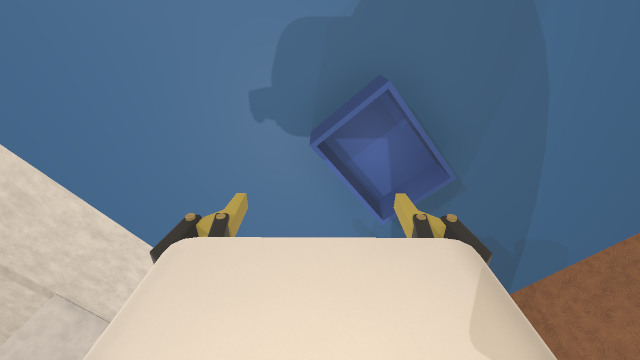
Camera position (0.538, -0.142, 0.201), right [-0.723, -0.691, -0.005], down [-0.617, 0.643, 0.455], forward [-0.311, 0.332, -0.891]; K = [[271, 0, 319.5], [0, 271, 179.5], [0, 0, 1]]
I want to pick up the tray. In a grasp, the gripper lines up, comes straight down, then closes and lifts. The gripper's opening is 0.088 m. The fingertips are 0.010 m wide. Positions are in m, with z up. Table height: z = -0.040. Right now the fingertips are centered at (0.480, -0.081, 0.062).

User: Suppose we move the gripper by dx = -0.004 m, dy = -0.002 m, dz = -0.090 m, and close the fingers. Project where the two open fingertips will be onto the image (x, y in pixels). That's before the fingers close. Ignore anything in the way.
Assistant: (276, 149) and (375, 149)

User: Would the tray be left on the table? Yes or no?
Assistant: No

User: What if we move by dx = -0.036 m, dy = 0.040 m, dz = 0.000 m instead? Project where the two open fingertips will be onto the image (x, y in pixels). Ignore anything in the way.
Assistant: (255, 267) and (383, 267)

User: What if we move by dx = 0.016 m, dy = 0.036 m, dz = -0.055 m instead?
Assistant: (220, 180) and (330, 180)

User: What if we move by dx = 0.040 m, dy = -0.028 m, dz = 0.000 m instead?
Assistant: (217, 122) and (387, 122)

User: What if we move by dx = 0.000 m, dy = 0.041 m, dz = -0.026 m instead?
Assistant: (221, 216) and (342, 217)
